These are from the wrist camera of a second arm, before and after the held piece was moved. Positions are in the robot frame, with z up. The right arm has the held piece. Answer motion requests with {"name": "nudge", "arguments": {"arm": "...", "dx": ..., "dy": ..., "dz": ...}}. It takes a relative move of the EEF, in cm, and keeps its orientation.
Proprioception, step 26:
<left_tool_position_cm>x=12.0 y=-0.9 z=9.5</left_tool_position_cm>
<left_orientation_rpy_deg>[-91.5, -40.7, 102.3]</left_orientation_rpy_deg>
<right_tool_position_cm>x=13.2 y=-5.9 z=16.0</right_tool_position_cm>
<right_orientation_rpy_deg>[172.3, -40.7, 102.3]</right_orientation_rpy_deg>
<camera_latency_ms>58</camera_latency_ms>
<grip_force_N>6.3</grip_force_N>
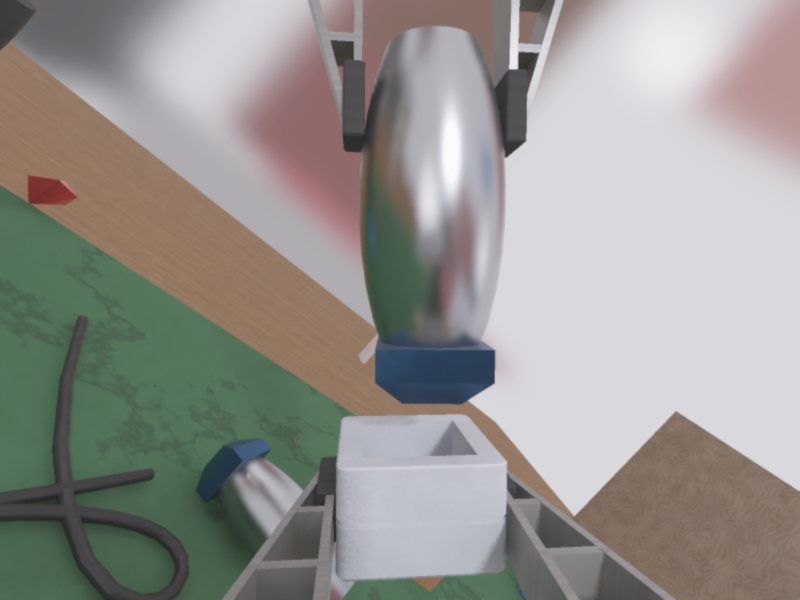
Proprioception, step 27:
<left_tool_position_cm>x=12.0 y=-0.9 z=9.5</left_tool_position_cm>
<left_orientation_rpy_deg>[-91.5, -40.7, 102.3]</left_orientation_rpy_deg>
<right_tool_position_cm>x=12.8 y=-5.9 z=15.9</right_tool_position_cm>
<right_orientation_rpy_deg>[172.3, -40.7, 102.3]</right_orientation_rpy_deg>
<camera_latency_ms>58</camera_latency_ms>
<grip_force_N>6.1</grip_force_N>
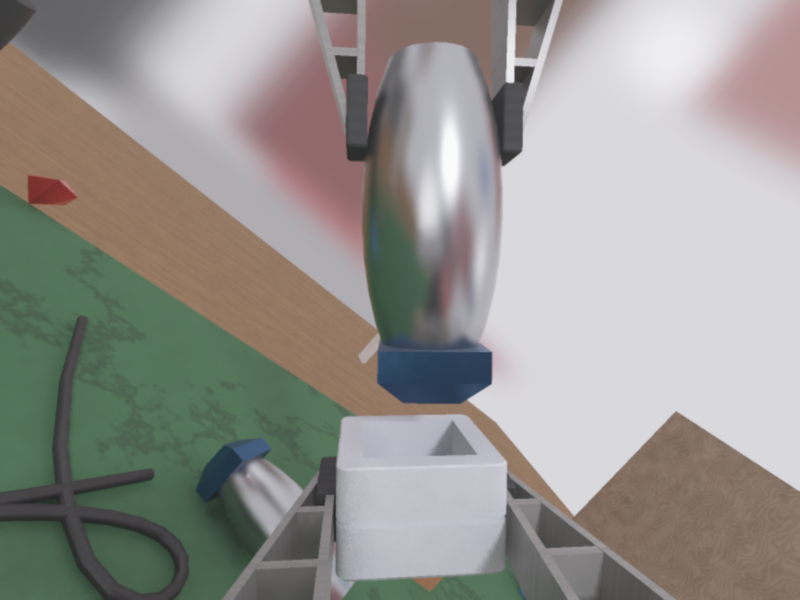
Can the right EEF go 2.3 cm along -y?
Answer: {"name": "nudge", "arguments": {"arm": "right", "dx": 0.0, "dy": -2.3, "dz": 0.0}}
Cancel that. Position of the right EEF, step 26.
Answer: x=13.2 y=-5.9 z=16.0
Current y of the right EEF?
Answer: -5.9 cm
